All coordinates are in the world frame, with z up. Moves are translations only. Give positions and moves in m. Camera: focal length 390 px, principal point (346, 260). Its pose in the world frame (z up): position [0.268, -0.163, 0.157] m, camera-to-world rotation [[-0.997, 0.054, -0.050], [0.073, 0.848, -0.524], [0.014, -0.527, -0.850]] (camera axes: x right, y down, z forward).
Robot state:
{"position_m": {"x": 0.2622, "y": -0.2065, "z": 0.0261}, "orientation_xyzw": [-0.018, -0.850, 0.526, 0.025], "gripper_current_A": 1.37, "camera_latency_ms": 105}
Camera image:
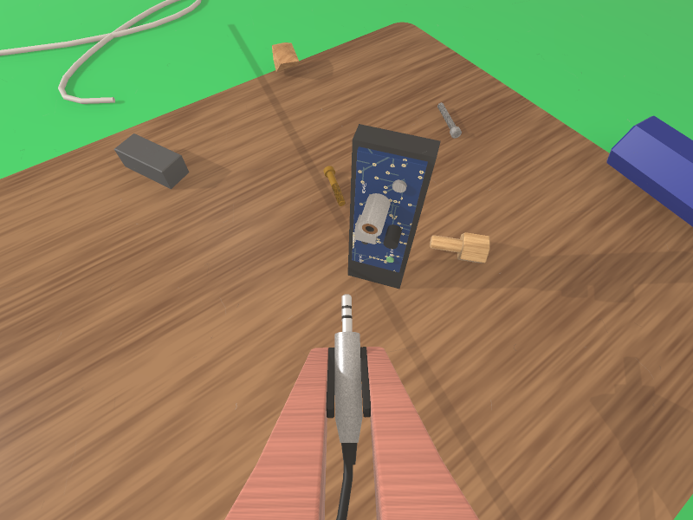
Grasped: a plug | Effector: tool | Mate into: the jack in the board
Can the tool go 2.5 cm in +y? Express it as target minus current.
{"x": 0.0000, "y": 0.0250, "z": 0.0000}
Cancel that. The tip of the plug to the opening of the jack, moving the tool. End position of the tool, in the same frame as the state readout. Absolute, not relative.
{"x": 0.2504, "y": -0.2373, "z": 0.0229}
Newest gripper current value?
1.37 A
